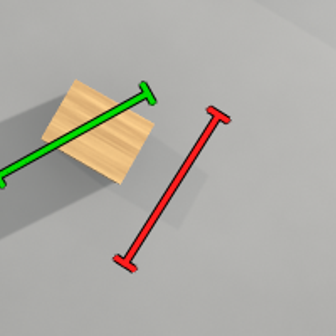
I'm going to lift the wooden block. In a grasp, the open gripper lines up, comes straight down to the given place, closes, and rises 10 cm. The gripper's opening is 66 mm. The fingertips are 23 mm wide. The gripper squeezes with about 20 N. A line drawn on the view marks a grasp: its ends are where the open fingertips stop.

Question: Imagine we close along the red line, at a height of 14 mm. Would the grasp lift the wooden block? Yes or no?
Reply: No
